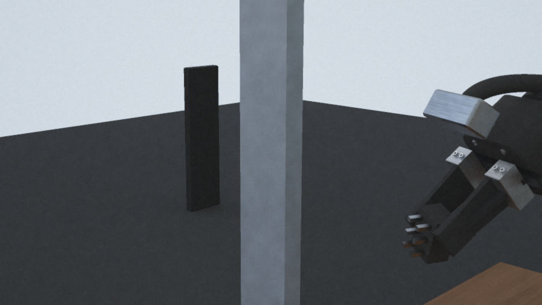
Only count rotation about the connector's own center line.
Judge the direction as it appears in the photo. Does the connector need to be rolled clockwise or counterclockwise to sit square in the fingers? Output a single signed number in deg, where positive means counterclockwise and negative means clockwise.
18
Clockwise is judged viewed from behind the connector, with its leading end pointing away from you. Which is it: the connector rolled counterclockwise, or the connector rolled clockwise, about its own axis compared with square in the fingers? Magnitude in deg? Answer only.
counterclockwise, 18°
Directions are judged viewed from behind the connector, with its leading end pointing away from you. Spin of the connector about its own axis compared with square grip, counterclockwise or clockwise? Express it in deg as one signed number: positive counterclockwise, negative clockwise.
18
